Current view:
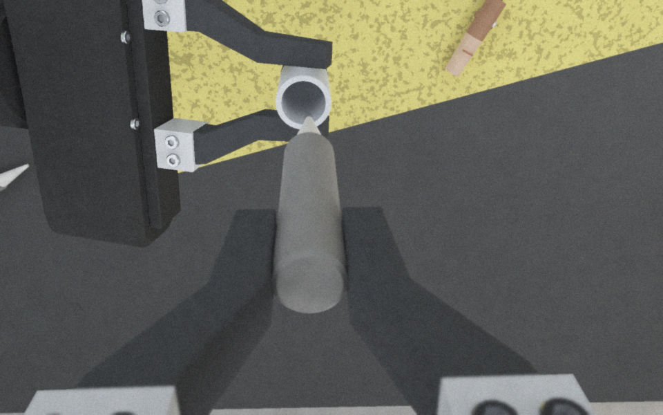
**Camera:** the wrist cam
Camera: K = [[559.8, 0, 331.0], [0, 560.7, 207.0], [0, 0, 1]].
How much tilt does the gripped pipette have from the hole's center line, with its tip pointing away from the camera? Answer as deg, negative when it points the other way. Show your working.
If it were straight, the gripped pipette would be seen about 18° from end-on
It's seen about 18° from end-on
Its tail end leans 18 - 18 = 0°
=> 0
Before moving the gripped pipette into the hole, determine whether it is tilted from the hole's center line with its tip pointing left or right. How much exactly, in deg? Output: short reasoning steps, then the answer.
Tip at (309, 119)
50 mm back along its center line: (309, 181)
If it were straight, that would be at (309, 181)
The difference has a component of 0.0 px left
At about 3.83 px/mm, that's 0.0 / 3.83 = 0.0 mm
Its tail end leans asin(0.0 / 50) = 0° that way
=> 0 degrees
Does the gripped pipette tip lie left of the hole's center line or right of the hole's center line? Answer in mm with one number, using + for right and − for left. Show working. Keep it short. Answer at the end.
Tip at (309, 119), hole at (303, 103)
Gap along the axis ≈ 17.2 mm
Pushed straight in, it lands at (308, 104)
Its miss has a component of 5.4 px right
Scale that way ≈ 2.73 px/mm
Offset = 5.4 / 2.73 = 2.0 mm
=> 2.0
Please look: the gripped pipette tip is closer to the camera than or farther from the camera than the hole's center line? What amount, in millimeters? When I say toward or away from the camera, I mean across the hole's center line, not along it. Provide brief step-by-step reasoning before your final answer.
Tip at (309, 119), hole at (303, 103)
Gap along the axis ≈ 17.2 mm
Pushed straight in, it lands at (308, 104)
Its miss has a component of 1.5 px farther from the camera
Scale that way ≈ 2.65 px/mm
Offset = 1.5 / 2.65 = 0.6 mm
=> Farther, 0.6 mm
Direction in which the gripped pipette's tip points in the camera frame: [-0.04, -0.46, 0.89]
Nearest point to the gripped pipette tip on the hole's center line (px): (303, 118)
